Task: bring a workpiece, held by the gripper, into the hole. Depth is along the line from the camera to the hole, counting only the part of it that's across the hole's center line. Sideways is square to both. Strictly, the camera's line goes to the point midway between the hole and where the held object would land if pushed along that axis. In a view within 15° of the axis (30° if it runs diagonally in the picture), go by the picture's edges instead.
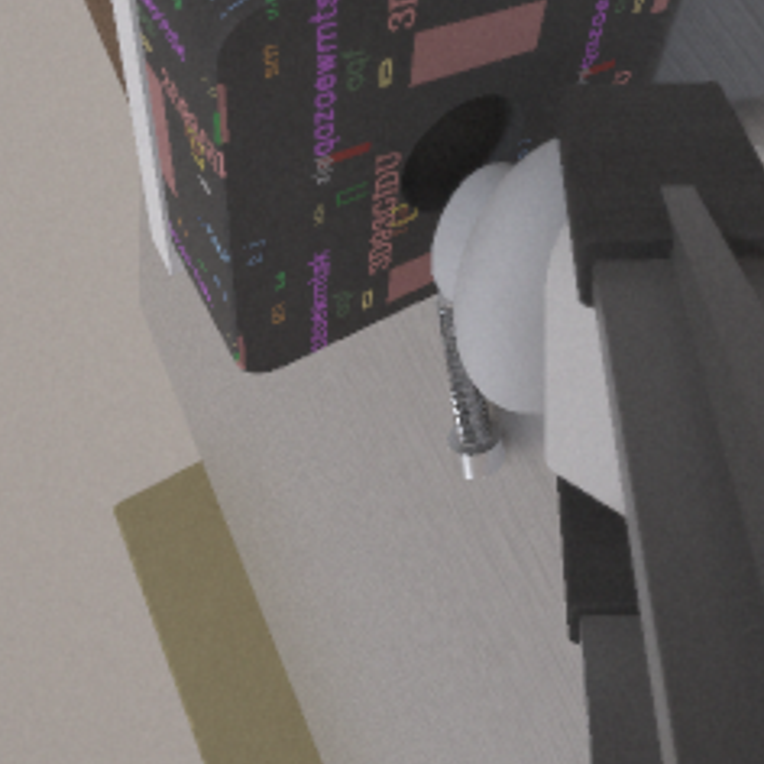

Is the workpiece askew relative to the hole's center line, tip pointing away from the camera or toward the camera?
away
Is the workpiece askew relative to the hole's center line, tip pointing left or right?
left
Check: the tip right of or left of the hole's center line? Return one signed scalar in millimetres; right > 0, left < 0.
-6.8
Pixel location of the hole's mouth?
(465, 155)
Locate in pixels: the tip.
(478, 229)
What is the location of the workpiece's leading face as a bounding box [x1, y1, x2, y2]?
[431, 163, 519, 295]
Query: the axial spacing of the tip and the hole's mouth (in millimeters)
11.4
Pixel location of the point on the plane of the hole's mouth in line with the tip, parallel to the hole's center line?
(442, 187)
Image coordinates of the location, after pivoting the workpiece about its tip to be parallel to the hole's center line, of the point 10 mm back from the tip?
(513, 270)
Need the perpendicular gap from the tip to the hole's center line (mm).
7.3
